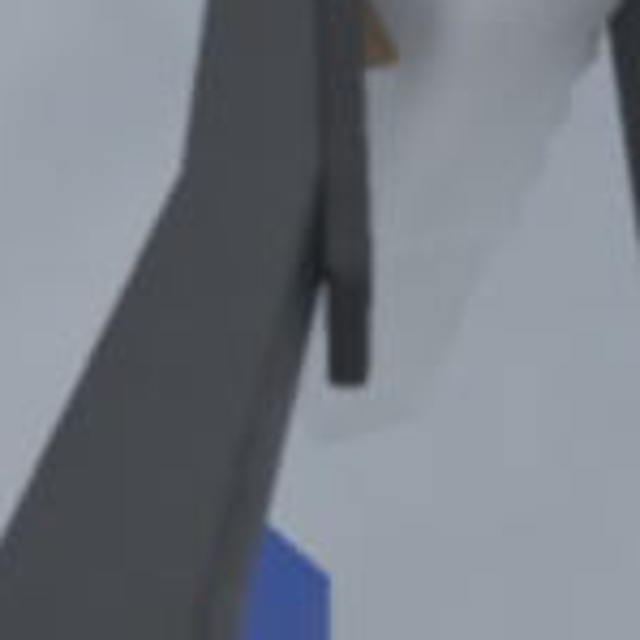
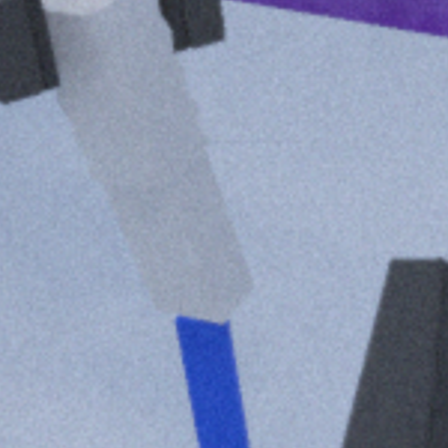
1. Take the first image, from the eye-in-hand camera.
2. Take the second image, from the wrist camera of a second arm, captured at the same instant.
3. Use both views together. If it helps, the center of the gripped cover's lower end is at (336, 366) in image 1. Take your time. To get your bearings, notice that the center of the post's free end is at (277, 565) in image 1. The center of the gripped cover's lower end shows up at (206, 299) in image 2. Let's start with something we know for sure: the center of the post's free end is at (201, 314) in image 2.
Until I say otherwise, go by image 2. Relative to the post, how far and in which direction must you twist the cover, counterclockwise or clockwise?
Twist it 26° counterclockwise.
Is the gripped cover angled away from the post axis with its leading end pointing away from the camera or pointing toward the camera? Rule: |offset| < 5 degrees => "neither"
Away
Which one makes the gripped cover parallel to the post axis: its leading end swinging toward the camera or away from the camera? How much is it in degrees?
7 degrees toward
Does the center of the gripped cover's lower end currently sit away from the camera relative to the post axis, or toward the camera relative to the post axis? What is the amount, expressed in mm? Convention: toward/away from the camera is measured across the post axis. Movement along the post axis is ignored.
12 mm toward
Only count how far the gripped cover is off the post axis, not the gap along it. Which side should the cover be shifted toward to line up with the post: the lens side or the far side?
the far side
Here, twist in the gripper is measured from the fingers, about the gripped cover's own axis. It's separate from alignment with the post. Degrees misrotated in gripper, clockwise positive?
-21°
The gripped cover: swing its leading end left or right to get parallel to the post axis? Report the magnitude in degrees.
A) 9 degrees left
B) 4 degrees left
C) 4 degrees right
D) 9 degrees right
A
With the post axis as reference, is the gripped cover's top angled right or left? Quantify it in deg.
9 degrees left
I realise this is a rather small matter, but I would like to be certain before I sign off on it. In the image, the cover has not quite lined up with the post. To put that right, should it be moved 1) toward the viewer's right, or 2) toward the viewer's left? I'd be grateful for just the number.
2
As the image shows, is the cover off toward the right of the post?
Yes
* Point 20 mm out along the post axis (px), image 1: (272, 429)
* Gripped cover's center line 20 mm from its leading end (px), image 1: (399, 201)
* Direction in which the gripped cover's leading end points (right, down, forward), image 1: [-0.18, 0.69, 0.70]
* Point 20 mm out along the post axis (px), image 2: (179, 194)
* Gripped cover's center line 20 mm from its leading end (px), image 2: (159, 181)
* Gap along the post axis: 9 mm
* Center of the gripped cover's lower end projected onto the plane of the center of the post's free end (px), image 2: (215, 354)
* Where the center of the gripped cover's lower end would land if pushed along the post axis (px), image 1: (336, 428)
